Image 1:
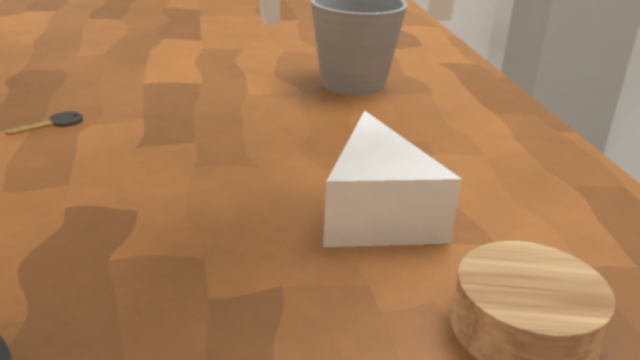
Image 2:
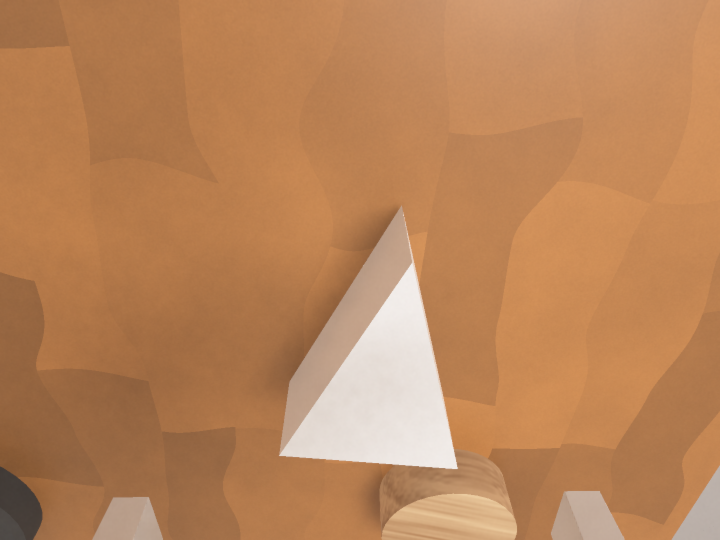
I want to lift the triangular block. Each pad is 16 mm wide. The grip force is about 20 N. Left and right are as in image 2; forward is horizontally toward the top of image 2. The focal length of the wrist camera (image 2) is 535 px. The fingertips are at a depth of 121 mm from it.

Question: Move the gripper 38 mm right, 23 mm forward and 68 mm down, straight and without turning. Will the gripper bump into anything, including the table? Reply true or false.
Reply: false

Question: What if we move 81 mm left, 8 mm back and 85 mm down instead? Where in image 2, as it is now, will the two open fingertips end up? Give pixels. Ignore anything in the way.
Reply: (9, 320) and (258, 318)

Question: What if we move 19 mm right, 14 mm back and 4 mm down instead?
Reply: (248, 538) and (616, 532)
